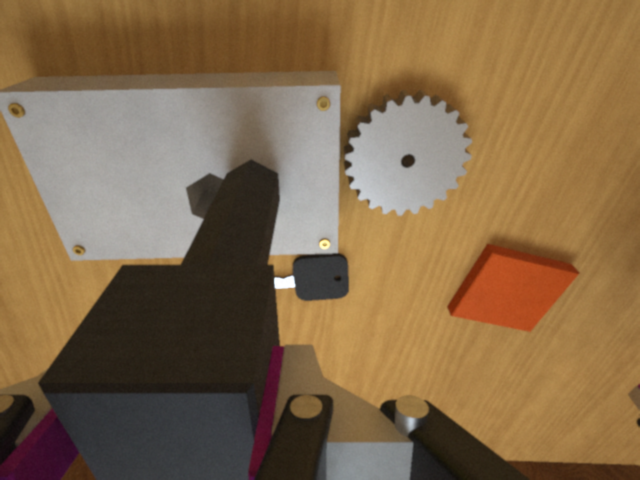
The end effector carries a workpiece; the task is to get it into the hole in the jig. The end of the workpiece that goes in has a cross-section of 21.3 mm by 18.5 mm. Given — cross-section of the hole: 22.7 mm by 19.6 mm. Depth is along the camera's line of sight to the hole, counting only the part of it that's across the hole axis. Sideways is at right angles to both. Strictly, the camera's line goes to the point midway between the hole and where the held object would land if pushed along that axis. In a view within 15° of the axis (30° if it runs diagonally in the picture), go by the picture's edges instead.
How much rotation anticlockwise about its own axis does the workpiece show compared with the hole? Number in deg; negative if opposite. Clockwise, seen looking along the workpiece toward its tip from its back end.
-1
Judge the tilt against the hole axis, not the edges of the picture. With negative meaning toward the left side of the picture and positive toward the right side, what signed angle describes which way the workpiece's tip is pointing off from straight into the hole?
+2°
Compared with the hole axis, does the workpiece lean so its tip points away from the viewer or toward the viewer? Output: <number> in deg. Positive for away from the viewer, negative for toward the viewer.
+1
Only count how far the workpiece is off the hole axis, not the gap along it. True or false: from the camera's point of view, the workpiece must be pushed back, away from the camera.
True
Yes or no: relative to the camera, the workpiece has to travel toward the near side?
No
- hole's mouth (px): (214, 200)
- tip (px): (253, 186)
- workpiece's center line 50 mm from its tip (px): (226, 270)
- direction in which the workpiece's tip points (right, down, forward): [0.00, -0.54, 0.84]
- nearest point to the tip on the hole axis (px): (213, 203)
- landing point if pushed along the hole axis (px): (254, 184)
